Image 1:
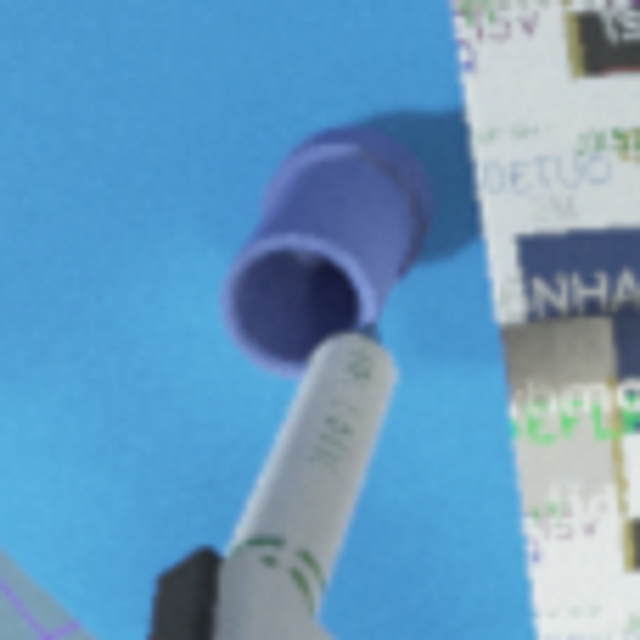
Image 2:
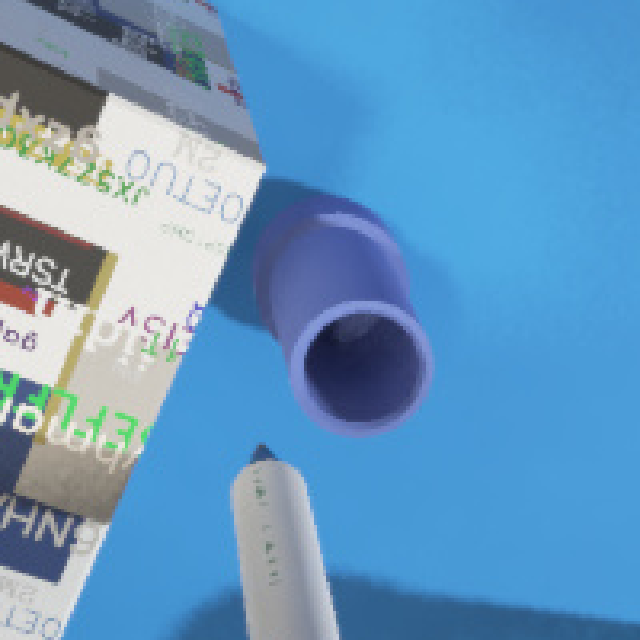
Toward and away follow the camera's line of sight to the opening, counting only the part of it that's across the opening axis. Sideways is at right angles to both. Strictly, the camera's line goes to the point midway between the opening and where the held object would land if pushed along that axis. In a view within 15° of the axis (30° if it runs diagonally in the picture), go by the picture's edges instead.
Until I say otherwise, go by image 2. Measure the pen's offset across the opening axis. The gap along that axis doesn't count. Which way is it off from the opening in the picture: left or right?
Left

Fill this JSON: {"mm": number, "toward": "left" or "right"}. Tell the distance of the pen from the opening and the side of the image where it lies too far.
{"mm": 16, "toward": "left"}

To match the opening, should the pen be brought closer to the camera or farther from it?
Farther
